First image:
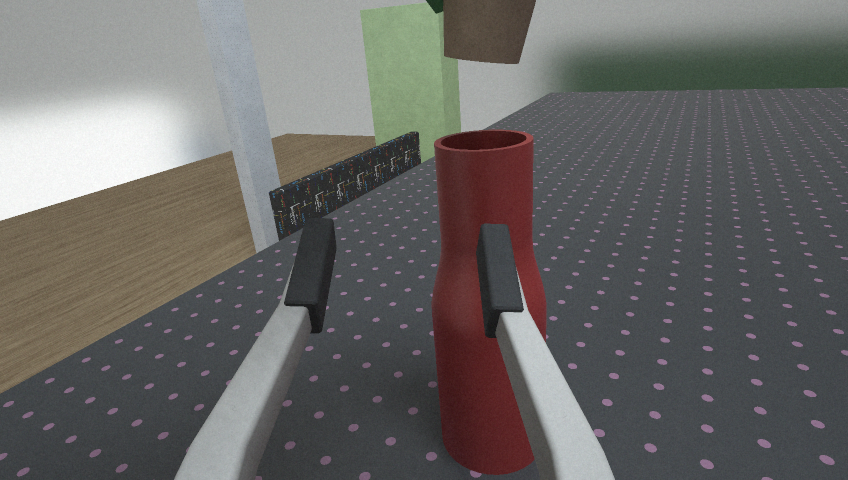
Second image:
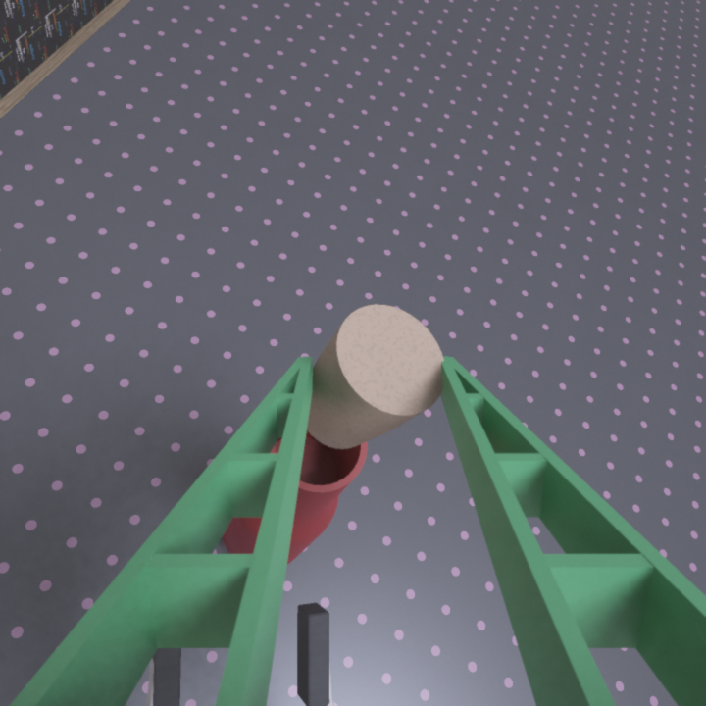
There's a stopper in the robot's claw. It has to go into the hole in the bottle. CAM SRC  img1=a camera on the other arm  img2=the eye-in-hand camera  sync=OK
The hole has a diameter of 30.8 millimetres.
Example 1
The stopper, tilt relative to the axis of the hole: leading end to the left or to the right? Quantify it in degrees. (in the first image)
9° left
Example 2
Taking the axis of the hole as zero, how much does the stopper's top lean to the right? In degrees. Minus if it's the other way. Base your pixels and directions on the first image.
9
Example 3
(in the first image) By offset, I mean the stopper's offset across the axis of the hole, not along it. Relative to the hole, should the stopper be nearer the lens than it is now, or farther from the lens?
Nearer
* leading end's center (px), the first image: (481, 59)
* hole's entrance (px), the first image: (483, 139)
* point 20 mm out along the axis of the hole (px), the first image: (481, 81)
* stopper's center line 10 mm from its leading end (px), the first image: (485, 27)
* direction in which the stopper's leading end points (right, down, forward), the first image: [-0.08, 0.91, 0.41]
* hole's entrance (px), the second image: (318, 441)
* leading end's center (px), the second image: (337, 409)
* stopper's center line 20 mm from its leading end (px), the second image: (364, 383)
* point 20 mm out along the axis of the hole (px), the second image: (331, 421)
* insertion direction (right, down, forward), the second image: [-0.26, 0.46, 0.85]
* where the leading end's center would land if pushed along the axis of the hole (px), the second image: (318, 438)
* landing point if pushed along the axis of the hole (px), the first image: (483, 138)
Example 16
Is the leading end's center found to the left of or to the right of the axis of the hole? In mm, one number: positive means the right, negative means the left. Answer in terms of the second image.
0.2
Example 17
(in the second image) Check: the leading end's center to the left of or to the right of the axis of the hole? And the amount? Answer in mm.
0.2 mm right
